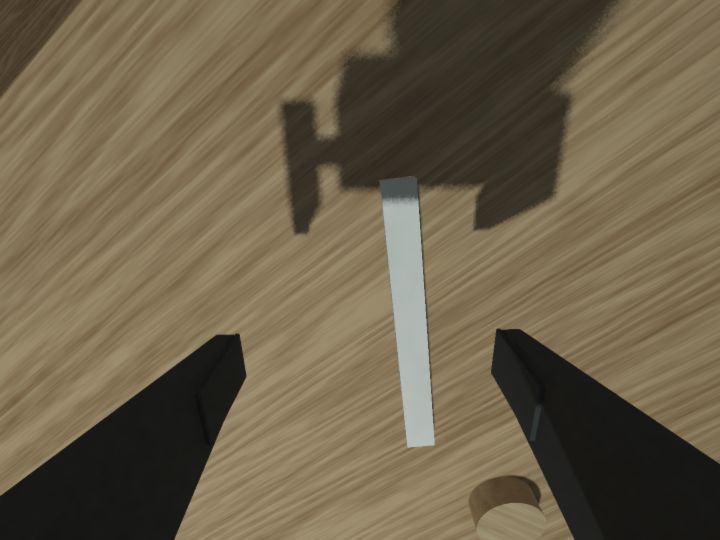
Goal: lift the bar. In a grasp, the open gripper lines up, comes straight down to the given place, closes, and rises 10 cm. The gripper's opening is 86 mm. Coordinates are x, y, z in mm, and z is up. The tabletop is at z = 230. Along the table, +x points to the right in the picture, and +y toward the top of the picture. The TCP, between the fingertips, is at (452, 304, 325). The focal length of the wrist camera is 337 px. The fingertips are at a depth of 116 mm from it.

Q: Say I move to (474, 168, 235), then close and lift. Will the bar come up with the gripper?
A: Yes

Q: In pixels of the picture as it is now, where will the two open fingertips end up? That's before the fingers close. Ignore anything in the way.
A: (336, 443) and (454, 442)

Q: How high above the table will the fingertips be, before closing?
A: 5 mm
